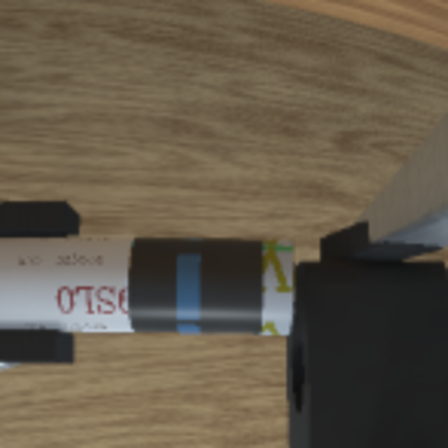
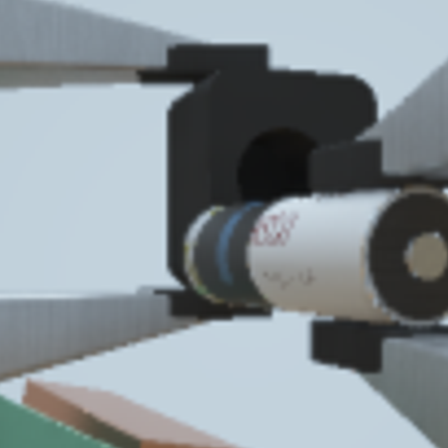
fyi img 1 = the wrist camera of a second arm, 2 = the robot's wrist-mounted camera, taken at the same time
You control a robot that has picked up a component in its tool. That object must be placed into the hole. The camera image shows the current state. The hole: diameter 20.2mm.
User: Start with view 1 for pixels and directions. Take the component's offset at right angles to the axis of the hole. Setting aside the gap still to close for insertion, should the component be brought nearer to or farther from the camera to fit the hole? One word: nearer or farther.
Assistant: farther
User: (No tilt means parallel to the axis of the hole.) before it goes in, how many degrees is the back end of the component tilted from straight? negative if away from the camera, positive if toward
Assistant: -2.4°
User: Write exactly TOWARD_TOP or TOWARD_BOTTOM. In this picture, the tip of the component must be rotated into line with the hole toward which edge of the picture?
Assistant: TOWARD_TOP
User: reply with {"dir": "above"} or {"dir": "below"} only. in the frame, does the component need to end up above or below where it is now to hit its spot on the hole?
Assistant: {"dir": "below"}
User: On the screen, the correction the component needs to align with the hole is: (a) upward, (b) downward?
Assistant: (b) downward
